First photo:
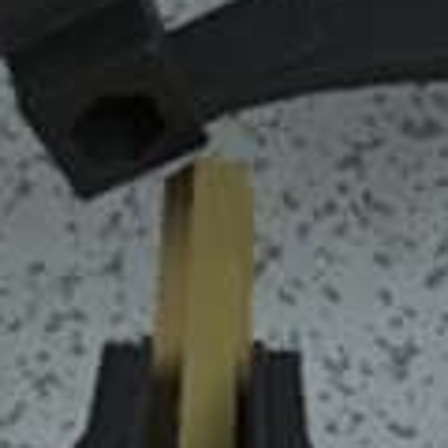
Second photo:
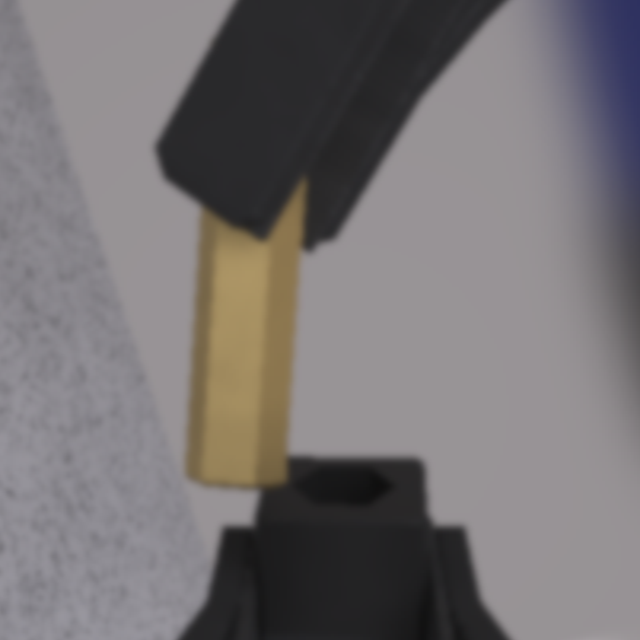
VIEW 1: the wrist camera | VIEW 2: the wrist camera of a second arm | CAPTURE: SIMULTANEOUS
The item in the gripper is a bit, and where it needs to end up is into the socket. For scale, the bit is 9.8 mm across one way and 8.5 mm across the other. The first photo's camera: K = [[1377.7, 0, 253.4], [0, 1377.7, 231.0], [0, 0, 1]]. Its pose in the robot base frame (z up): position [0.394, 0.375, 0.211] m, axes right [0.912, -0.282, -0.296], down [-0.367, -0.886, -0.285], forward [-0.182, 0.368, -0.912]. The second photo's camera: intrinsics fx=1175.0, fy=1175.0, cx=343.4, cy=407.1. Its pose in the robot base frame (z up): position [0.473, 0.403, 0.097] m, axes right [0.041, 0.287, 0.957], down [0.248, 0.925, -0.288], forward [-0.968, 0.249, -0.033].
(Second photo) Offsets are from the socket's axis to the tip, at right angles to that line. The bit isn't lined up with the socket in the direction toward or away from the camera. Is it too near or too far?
Too near
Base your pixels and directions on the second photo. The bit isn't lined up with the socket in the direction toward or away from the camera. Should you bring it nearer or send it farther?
Farther
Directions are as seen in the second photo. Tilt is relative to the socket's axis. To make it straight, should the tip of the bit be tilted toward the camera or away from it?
The tip should be tilted 17° away from the camera.
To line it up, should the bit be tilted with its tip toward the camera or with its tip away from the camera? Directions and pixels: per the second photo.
Tilt it 17° with its tip away from the camera.
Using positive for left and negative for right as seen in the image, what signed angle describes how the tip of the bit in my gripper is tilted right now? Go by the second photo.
5°
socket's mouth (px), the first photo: (118, 128)
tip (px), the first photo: (210, 182)
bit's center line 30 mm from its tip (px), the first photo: (198, 427)
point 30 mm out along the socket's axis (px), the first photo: (196, 358)
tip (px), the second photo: (234, 483)
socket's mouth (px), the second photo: (343, 485)
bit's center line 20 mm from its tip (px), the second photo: (247, 274)
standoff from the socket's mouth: 2.7 mm
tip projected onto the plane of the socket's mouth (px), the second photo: (235, 509)
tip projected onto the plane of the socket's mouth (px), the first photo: (203, 164)
